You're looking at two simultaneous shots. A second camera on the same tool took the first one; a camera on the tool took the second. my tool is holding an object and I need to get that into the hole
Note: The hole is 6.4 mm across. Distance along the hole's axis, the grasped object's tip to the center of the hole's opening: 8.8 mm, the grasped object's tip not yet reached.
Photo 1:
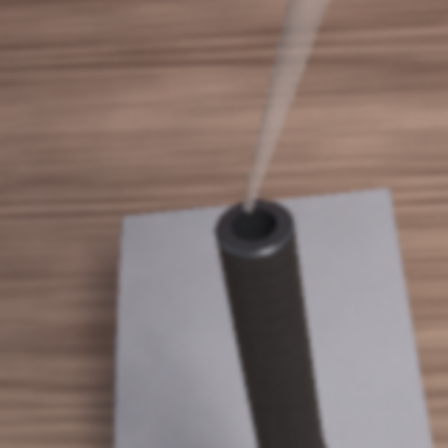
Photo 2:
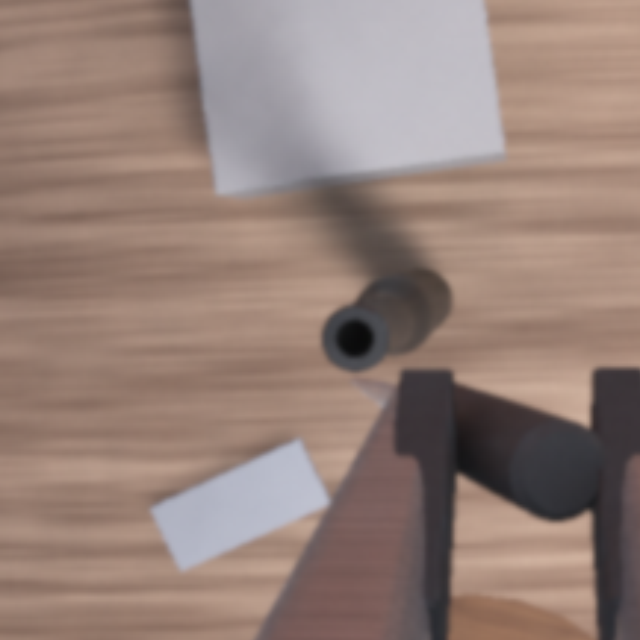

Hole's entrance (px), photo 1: [254, 225]
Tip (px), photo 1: [247, 208]
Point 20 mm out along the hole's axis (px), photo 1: [236, 111]
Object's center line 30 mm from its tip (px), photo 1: [300, 24]
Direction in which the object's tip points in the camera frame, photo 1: [-0.31, 0.72, 0.63]
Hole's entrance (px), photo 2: [354, 338]
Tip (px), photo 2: [353, 380]
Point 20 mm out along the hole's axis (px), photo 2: [338, 348]
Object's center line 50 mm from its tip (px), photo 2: [435, 416]
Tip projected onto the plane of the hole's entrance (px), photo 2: [359, 374]
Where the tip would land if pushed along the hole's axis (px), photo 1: [255, 255]
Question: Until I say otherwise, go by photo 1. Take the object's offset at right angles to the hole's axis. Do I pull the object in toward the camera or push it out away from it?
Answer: Push it out away from the camera, 5.8 mm.
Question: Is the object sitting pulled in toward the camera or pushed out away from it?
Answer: Pulled in toward the camera, 5.8 mm.
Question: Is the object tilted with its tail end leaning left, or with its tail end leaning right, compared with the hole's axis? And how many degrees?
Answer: Right, 18°
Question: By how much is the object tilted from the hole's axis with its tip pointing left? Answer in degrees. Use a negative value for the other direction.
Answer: 18
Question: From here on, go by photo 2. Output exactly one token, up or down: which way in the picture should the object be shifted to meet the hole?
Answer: up
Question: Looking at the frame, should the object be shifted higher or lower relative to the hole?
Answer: Higher
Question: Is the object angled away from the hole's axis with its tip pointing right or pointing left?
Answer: Left
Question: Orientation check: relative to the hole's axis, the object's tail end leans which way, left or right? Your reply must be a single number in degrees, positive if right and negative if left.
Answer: 18
